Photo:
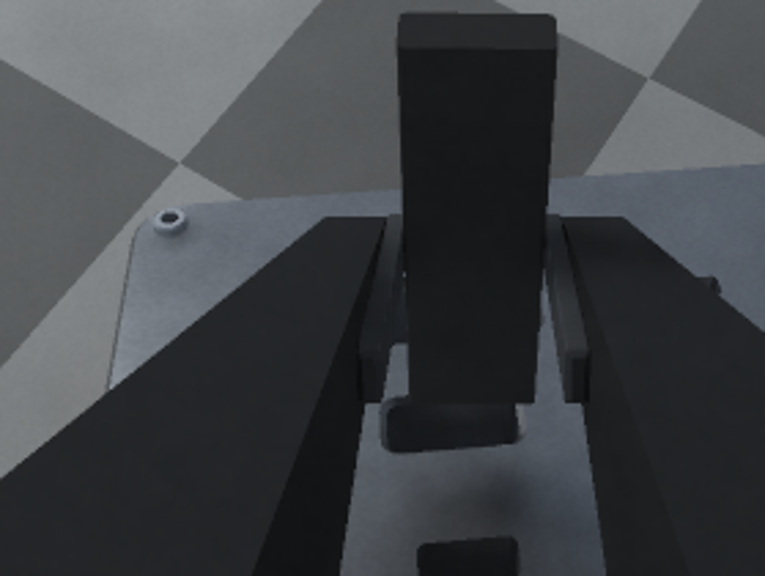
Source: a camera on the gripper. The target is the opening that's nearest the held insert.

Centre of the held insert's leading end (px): (472, 384)
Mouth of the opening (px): (452, 420)
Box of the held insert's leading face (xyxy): [408, 365, 535, 405]
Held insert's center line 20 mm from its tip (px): (474, 253)
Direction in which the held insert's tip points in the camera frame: [-0.01, 0.76, 0.65]
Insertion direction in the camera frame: [0.01, 0.78, 0.63]
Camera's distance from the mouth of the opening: 14.9 cm
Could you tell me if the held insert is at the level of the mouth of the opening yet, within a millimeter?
No
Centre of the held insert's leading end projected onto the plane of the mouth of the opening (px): (472, 439)
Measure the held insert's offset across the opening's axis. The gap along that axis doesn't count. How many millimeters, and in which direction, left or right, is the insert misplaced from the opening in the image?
2.3 mm, right
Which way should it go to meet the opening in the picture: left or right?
Left
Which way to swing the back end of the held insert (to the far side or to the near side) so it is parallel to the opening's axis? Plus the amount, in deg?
1° to the far side
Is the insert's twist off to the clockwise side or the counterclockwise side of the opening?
clockwise
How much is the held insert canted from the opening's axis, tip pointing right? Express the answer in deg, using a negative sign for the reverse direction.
-1
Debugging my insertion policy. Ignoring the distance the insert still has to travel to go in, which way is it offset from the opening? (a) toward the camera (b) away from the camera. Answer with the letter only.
a
